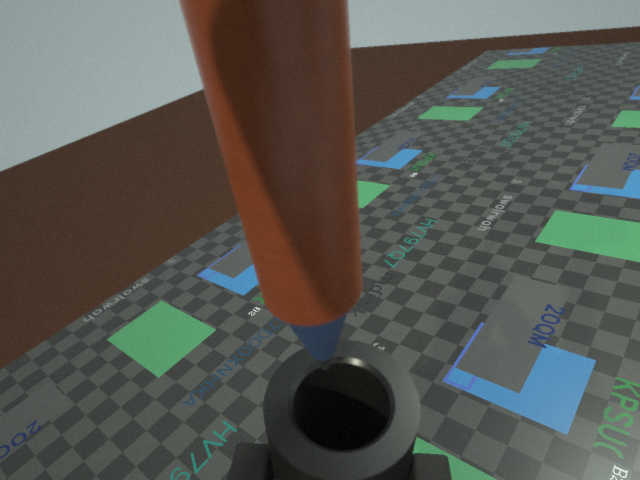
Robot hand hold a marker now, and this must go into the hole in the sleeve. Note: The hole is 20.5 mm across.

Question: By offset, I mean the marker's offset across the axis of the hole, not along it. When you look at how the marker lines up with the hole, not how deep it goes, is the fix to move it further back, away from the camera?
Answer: No
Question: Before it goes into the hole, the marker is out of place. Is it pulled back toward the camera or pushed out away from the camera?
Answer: Pushed out
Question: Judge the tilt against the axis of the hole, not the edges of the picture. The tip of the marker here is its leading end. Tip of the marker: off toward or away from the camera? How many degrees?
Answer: Away, 4°
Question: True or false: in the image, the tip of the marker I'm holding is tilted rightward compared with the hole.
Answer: True
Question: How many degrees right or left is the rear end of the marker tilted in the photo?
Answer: 4° left.
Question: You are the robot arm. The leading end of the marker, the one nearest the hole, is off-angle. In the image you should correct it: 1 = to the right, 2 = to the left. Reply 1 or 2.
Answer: 2
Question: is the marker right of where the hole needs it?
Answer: no
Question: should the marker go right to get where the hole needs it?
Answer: yes
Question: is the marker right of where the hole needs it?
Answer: no
